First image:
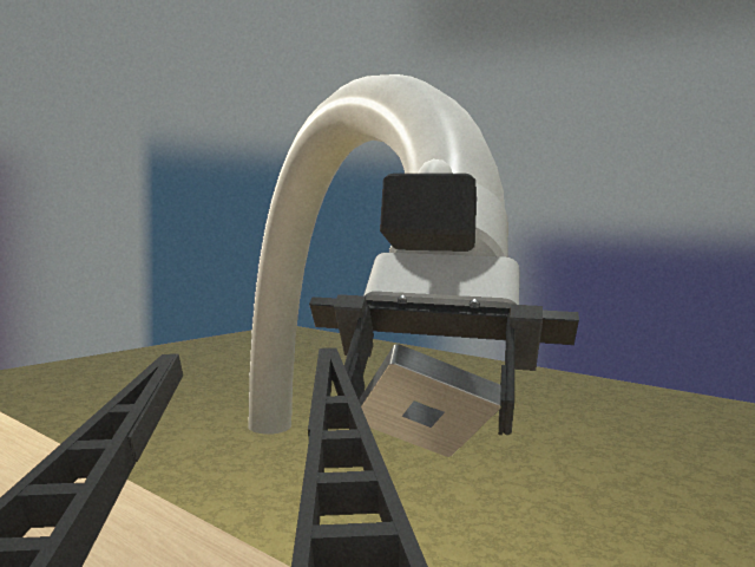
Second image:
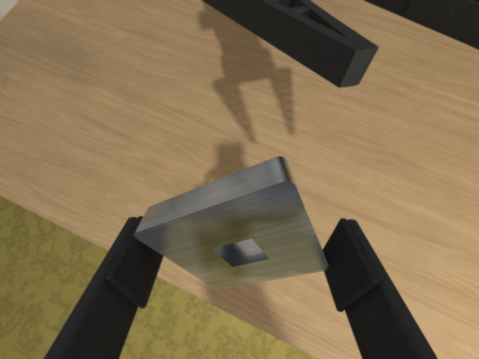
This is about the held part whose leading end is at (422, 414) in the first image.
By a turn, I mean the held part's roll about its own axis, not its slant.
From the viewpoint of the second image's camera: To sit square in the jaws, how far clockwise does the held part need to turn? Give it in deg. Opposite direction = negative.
27

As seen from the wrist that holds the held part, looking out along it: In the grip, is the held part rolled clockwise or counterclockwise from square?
Counterclockwise

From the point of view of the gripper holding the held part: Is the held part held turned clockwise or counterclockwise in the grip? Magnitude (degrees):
Counterclockwise, 27°

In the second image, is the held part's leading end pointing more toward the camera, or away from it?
Away

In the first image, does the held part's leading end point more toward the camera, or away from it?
Toward
